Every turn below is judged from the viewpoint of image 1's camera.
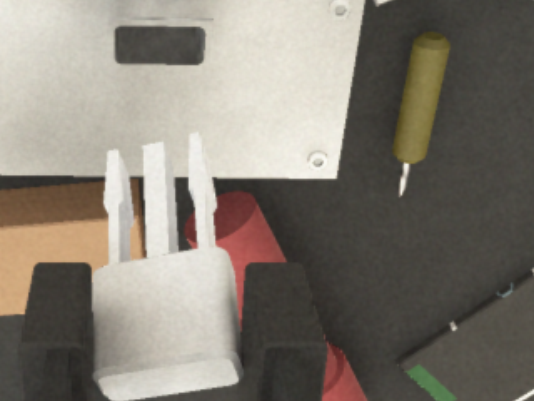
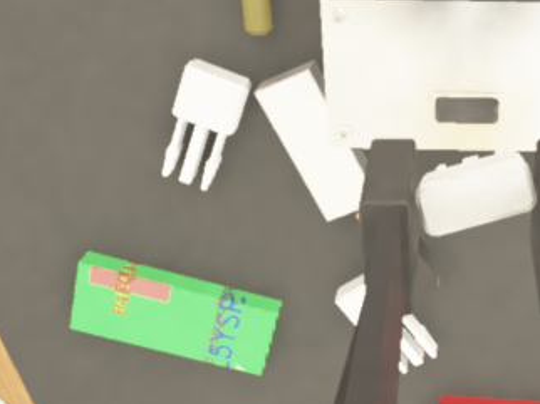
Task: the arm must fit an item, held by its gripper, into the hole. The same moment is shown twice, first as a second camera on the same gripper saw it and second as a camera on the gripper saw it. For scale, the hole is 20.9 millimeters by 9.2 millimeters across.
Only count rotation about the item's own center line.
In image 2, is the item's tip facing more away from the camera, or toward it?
away

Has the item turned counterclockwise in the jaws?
yes
